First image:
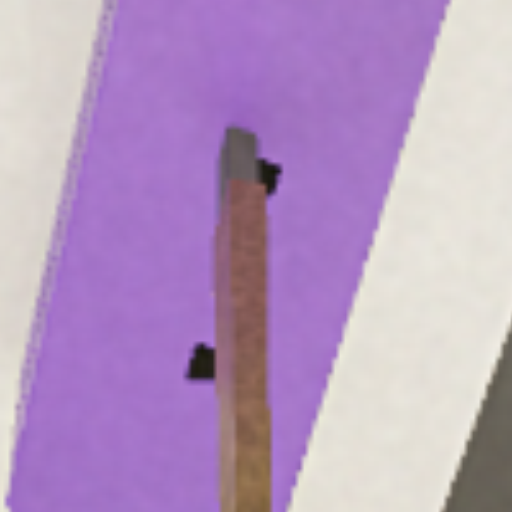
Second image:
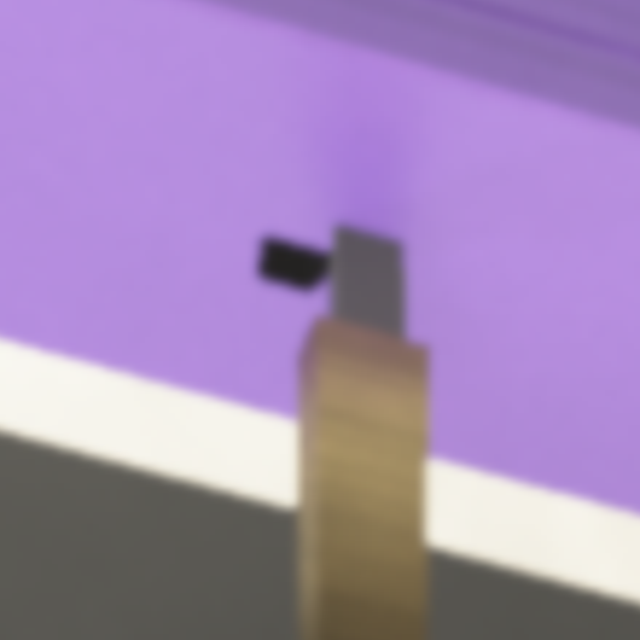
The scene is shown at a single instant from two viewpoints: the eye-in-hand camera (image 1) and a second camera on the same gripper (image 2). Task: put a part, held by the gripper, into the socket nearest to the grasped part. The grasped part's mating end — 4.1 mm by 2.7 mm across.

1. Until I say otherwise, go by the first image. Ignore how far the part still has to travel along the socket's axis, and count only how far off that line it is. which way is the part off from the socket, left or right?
left
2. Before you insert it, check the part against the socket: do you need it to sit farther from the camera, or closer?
Farther
